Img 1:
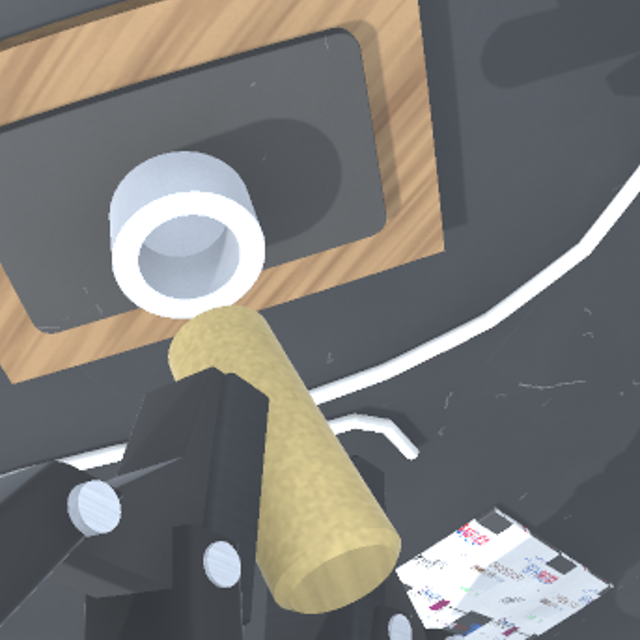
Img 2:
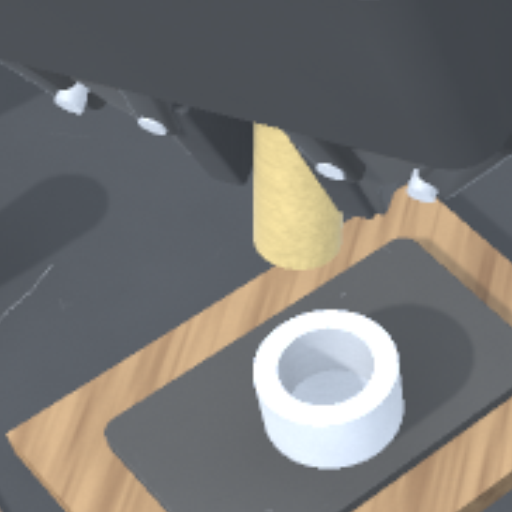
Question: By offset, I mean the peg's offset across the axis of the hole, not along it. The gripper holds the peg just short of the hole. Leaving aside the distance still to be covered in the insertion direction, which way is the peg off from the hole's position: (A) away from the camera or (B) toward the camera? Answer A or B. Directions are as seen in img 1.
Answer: B

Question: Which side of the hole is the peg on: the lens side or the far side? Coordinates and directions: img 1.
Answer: the lens side

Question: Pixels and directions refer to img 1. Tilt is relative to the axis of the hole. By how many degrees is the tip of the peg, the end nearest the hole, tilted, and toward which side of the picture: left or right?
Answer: 9° to the left

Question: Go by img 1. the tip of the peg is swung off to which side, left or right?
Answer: left

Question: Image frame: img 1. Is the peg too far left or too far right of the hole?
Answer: right

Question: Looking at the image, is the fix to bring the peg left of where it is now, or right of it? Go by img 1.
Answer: The fix is to bring it left.
